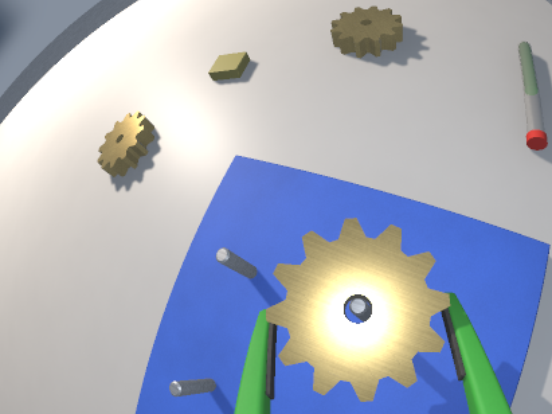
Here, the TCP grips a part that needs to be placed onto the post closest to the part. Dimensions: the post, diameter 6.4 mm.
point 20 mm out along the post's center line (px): (349, 296)
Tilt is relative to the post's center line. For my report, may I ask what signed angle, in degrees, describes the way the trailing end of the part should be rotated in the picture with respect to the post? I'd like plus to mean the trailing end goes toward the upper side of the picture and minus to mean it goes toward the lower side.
+5°
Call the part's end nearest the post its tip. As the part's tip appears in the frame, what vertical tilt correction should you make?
Tip tilted down
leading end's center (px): (358, 310)
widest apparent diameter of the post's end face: 14 px
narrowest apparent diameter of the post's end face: 14 px
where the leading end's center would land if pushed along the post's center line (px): (360, 312)
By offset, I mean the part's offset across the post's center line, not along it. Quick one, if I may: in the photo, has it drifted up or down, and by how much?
Down, 2 mm
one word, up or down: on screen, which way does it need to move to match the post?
up
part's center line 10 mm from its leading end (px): (358, 309)
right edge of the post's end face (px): (365, 305)
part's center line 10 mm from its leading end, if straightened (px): (353, 306)
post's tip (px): (358, 305)
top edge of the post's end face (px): (358, 298)
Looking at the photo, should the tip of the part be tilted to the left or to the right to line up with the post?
To the right.
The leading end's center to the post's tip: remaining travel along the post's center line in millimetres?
Hard to tell from nearly end-on: probably 0 to 12 mm. A look from the side would help.
